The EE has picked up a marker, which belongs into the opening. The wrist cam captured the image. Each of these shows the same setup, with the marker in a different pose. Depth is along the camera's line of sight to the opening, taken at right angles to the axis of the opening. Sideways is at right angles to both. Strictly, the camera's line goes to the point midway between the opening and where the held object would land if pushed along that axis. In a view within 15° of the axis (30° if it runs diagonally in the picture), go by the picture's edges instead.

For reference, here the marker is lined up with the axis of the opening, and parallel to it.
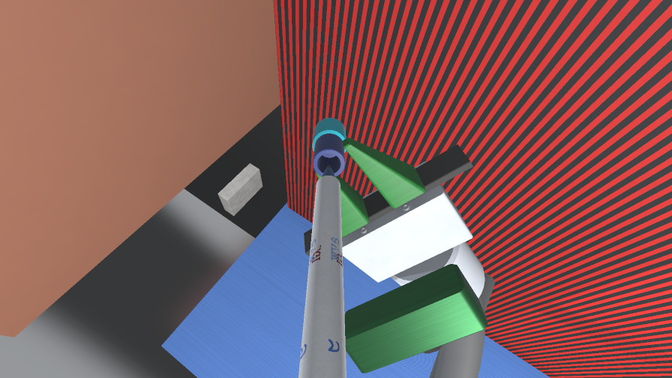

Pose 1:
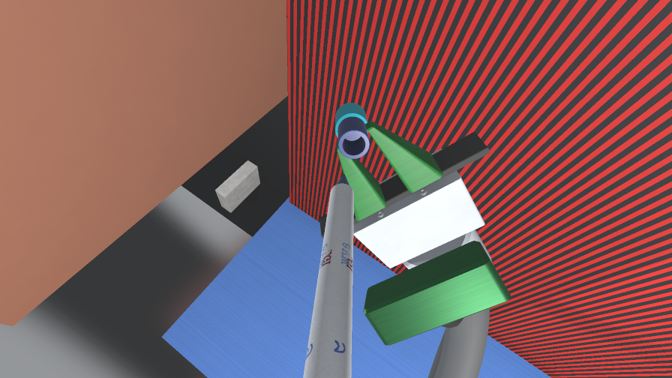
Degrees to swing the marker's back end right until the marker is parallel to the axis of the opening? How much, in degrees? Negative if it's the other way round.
3
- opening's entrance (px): x=353, y=145
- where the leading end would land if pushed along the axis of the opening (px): x=343, y=164
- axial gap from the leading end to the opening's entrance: 12.7 mm

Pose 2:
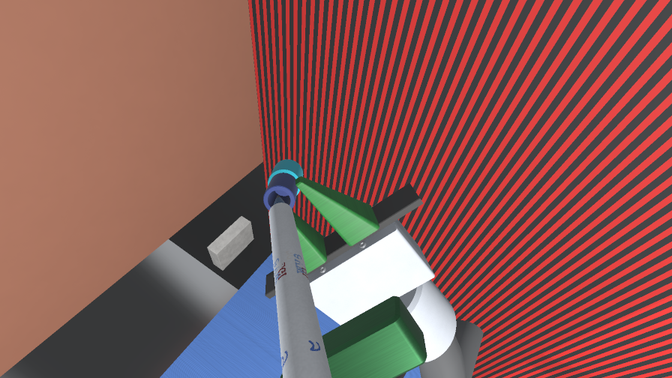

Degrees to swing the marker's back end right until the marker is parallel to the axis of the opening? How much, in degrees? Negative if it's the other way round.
-11
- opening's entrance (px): x=279, y=200
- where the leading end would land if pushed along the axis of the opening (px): x=278, y=195
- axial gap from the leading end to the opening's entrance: 1.3 mm

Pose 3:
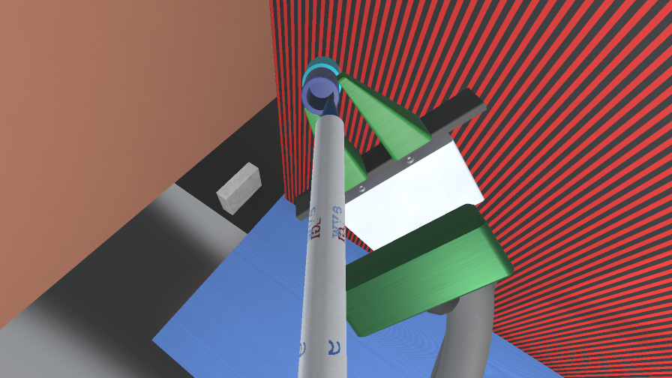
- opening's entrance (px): x=320, y=96
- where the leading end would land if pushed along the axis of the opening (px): x=330, y=93
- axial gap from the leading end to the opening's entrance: 3.6 mm

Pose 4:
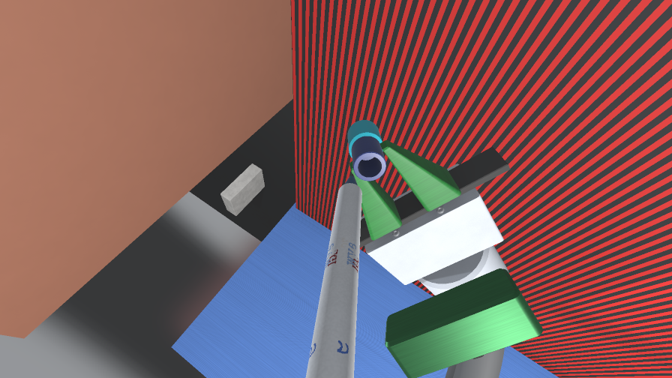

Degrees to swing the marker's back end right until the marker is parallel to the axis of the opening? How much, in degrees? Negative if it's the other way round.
5
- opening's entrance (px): x=369, y=167
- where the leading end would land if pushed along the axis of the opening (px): x=352, y=174
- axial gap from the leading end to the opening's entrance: 0.2 mm

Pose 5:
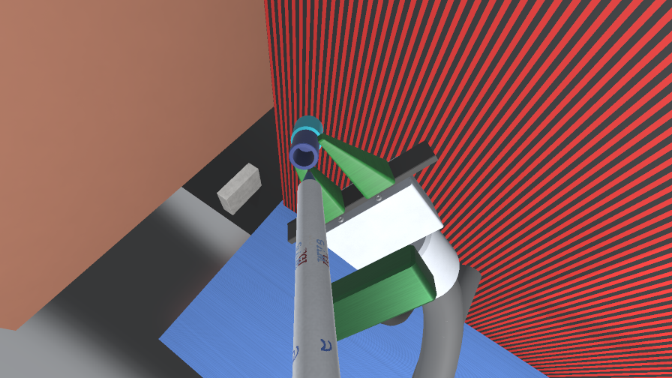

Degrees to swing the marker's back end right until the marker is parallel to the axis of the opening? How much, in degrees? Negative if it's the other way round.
-5
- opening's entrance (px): x=303, y=157
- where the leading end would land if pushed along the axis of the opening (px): x=311, y=153
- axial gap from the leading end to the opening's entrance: 21.0 mm

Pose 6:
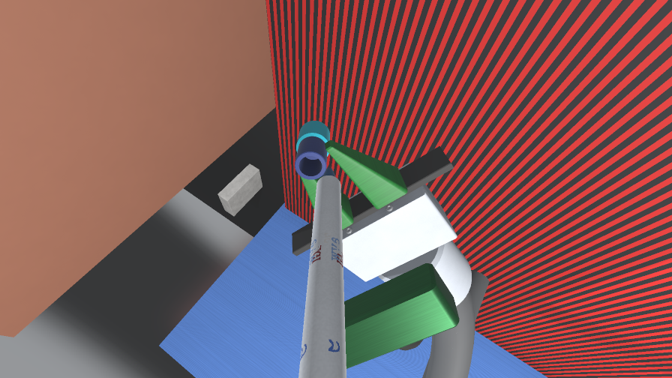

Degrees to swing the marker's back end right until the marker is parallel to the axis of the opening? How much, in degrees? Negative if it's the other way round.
0
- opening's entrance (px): x=310, y=166
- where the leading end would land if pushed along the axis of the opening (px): x=329, y=161
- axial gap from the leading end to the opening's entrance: 5.3 mm

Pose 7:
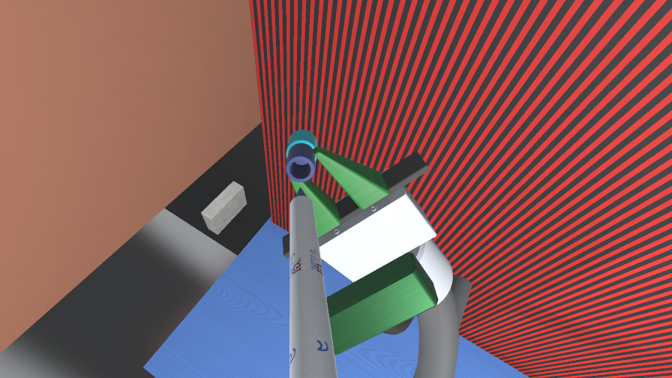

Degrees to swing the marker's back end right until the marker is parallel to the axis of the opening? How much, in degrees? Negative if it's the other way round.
-4
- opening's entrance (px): x=300, y=169
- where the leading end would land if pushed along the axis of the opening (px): x=301, y=172
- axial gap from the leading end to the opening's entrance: 20.6 mm
